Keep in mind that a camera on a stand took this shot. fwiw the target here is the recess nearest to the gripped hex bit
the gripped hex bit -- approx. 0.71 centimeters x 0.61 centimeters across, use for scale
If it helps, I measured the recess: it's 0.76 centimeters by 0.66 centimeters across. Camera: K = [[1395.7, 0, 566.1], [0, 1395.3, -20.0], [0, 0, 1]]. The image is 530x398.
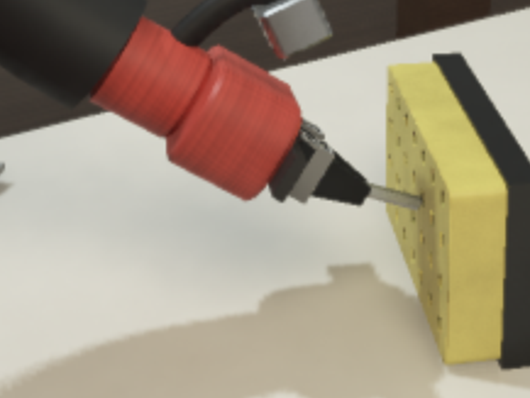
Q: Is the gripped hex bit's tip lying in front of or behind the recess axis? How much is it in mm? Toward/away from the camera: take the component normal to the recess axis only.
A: Can't tell exactly from this view: probably between 8.0 mm in front and 19.0 mm behind. A closer look or another angle would help.

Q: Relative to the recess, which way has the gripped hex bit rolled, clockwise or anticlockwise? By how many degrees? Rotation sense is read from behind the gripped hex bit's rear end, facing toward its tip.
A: Can't tell exactly from this view: probably between 47° clockwise and 30° anticlockwise. I'd look again from closer, or from another side.

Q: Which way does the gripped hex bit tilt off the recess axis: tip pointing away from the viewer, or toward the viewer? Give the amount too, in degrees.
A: Can't tell exactly from this view: somewhere between 9° toward and 31° away. I'd look again from closer, or from another side.

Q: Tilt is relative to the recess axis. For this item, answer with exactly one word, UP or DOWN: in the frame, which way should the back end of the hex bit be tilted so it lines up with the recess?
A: DOWN

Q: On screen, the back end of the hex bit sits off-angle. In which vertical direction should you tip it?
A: Down
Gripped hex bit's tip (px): (419, 203)
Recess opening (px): (422, 197)
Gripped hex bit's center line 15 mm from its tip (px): (390, 196)
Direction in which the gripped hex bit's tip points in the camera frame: [0.90, 0.30, 0.32]
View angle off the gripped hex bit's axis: 75°
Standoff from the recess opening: 1.1 mm
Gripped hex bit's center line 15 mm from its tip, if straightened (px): (388, 206)
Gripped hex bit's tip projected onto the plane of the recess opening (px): (422, 203)
